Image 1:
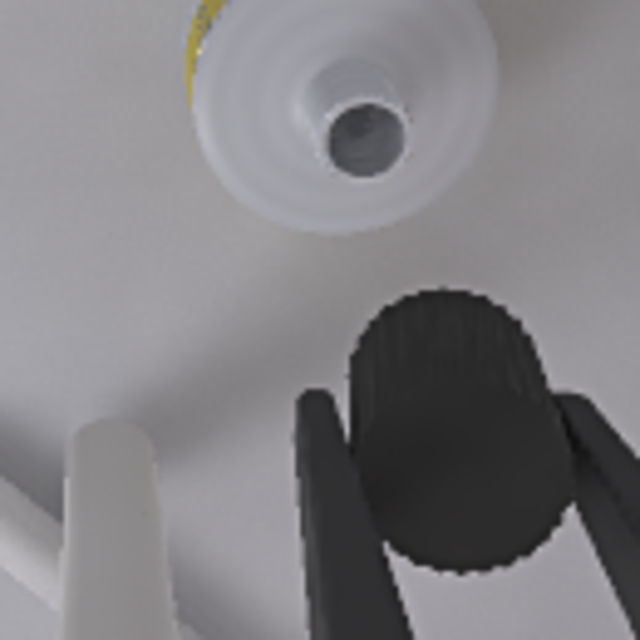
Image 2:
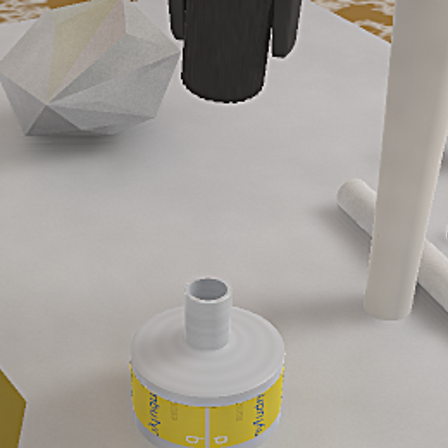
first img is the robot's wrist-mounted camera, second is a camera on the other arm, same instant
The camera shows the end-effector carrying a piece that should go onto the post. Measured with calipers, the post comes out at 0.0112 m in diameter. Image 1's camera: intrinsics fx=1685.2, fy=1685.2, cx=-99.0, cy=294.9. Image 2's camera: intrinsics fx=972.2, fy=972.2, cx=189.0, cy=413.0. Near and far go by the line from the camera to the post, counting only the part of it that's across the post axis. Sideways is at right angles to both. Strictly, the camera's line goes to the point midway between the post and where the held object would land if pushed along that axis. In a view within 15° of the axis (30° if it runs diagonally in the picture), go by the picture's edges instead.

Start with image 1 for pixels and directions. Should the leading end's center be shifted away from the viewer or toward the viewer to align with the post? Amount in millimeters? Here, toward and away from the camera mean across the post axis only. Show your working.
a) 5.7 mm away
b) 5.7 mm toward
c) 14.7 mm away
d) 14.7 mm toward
Image 1: leading end at [443, 375], post at [366, 140]
Image 2: leading end at [222, 79], post at [208, 289]
Let g be the gap along the axis, d the offset away from image 1's camera, and s the offset to the right in image 1
s ≈ -2.6 mm
In image 1 it looks 23.1 mm out along the axis: 0.37 g + 0.93 d + 0.02 s = 23.1
In image 2 it looks 43.2 mm out along the axis: 0.83 g + 0.55 d - 0.01 s = 43.2
Solving: g = 48.2 mm, d = 5.7 mm
Final answer: b
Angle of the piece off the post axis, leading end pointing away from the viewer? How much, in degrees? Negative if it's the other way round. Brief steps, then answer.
If it were straight, the piece would be seen about 30° from end-on
It's seen about 20° from end-on
Its rear end leans 30 - 20 = 10° toward the viewer, so its leading end points away from the viewer
Final answer: 10
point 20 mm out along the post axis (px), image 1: [395, 203]
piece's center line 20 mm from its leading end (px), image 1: [458, 457]
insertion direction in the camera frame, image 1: [0.09, -0.42, 0.90]
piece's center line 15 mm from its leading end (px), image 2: [229, 10]
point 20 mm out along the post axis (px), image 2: [208, 213]
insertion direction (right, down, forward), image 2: [0.00, 0.75, 0.66]
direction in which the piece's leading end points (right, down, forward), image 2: [-0.07, 0.63, 0.78]
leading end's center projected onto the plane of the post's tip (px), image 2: [218, 276]
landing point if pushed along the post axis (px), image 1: [362, 189]
